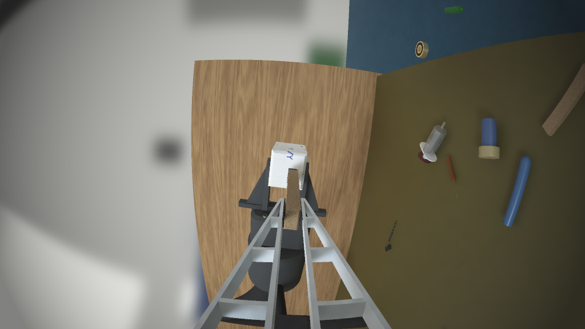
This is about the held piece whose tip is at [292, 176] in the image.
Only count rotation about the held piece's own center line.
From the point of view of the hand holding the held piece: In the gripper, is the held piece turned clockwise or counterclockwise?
clockwise
